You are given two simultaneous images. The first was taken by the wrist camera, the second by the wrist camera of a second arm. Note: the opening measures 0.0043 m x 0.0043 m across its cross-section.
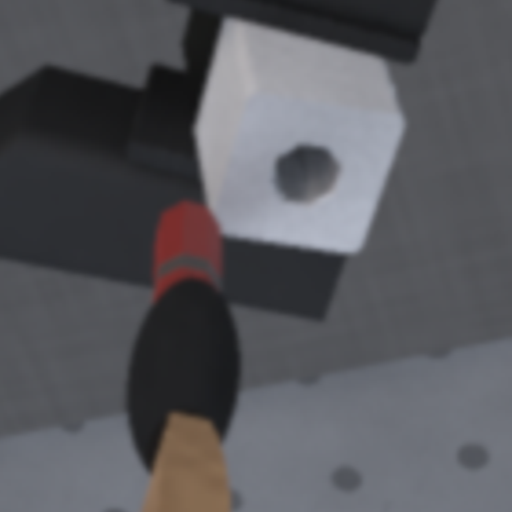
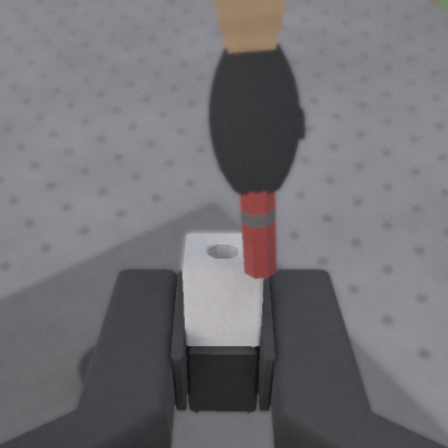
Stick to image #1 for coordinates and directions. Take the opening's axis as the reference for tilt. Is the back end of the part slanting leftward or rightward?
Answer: It slants leftward.
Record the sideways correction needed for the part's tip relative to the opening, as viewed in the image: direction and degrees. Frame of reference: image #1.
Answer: Left, 4.5°
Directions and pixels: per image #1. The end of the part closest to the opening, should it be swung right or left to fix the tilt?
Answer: It should be swung left.
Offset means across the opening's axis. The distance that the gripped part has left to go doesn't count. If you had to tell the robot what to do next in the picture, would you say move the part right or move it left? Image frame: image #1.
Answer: I'd say move it right.
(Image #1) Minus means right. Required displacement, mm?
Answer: -8.2 mm
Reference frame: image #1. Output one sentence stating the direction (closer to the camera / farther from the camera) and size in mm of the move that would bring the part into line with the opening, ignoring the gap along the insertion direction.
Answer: Move it 1.4 mm closer to the camera.
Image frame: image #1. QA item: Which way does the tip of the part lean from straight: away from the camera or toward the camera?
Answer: The tip leans 6.9° away from the camera.
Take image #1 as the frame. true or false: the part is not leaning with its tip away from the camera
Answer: false
